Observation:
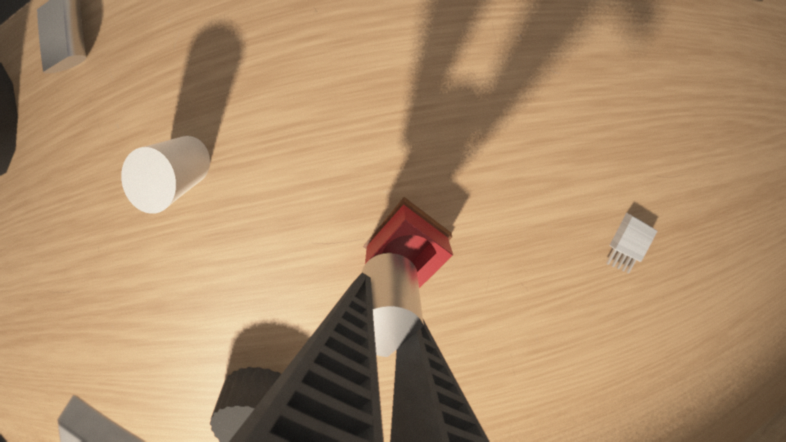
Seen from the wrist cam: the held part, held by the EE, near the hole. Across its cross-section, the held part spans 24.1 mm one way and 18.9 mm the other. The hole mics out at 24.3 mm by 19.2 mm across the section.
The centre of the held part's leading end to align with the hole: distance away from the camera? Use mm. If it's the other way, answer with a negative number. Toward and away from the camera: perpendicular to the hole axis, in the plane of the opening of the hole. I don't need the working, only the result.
-4.1
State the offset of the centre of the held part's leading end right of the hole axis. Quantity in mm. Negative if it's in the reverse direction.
-8.9
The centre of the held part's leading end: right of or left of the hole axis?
Left
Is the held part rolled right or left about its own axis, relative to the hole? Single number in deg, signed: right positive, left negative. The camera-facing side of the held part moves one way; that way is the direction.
0
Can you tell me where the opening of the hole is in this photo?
(409, 260)
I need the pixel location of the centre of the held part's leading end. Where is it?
(389, 277)
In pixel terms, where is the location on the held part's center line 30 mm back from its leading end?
(389, 325)
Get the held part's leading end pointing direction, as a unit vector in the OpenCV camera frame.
[-0.02, -0.43, 0.90]
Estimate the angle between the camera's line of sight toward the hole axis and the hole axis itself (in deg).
32 degrees
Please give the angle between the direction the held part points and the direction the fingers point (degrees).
0 degrees
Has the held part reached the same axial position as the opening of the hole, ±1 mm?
No
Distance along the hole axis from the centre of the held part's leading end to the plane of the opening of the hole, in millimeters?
6.8 mm
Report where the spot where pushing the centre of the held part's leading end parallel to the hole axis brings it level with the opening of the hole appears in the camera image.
(389, 269)
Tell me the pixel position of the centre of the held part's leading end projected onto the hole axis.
(410, 268)
